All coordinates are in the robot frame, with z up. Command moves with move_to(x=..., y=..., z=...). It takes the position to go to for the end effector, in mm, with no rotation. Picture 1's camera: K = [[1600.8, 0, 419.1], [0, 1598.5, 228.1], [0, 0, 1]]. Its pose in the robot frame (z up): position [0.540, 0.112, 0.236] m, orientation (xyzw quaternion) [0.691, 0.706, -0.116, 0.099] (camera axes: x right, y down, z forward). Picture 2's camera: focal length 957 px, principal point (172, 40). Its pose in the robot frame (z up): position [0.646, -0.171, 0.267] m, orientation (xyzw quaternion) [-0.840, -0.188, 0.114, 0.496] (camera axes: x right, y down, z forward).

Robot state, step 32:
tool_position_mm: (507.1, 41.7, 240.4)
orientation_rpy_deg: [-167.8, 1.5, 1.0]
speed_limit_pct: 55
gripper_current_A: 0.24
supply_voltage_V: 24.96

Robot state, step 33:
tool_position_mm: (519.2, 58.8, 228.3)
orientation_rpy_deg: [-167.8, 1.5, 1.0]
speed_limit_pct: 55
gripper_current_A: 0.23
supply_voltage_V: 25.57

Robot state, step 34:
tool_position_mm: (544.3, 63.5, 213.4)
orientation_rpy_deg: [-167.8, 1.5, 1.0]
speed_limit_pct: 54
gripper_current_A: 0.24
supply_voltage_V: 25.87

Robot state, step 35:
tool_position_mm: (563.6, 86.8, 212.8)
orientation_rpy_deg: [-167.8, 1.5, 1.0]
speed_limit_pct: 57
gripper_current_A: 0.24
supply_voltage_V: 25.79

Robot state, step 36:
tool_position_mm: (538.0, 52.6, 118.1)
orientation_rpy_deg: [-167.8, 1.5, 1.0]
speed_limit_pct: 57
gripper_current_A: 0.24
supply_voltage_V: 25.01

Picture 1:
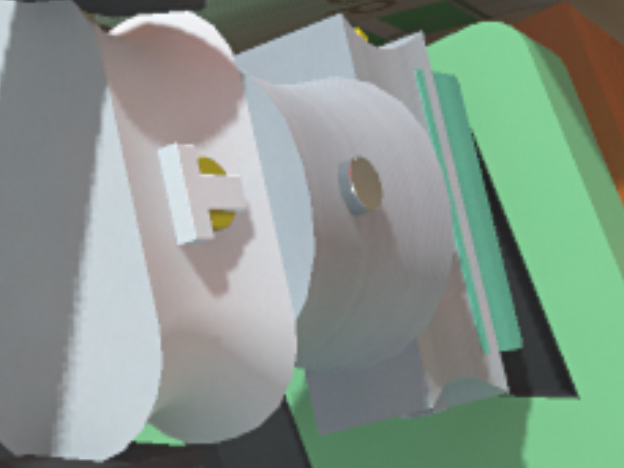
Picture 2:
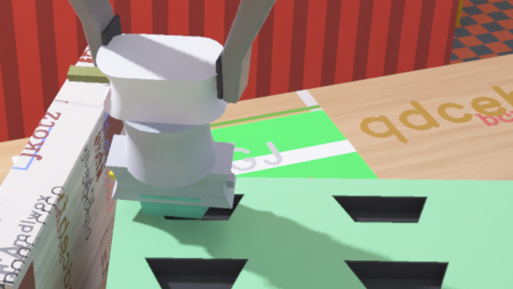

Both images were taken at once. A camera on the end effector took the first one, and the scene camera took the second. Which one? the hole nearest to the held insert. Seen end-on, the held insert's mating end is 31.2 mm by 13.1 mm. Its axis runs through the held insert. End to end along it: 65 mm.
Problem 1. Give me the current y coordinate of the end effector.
52.6 mm

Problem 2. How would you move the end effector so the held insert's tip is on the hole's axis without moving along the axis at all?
move_to(x=544.7, y=55.2, z=118.1)

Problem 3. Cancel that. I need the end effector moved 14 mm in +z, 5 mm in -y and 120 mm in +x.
move_to(x=658.0, y=47.6, z=132.1)
